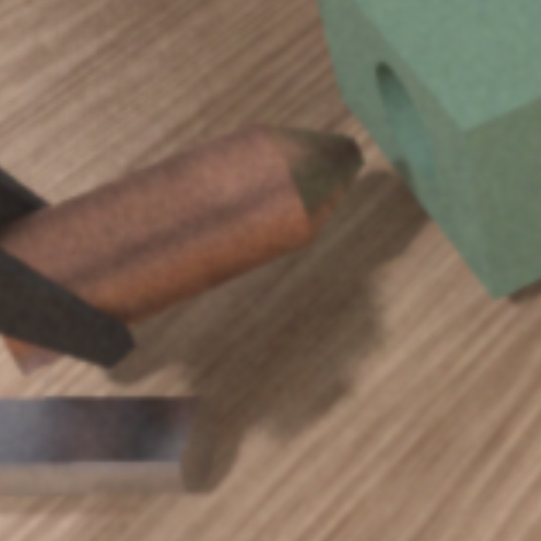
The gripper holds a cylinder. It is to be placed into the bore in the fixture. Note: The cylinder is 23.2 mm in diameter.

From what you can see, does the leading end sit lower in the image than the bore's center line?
yes
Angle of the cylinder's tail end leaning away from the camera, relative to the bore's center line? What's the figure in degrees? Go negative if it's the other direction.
-0.1
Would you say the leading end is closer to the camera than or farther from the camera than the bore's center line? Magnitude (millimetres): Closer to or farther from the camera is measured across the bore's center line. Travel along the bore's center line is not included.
Can't tell exactly from this view: probably between 3 mm closer and 8 mm farther. A closer look or another angle would help.
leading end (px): [357, 150]
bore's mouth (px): [405, 122]
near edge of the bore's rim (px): [419, 116]
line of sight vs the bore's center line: 76.9 degrees
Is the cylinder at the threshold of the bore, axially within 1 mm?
no
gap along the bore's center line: 10 mm
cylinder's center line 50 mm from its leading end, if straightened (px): [69, 276]
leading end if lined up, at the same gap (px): [355, 144]
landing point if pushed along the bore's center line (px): [407, 129]
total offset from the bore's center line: 1 mm
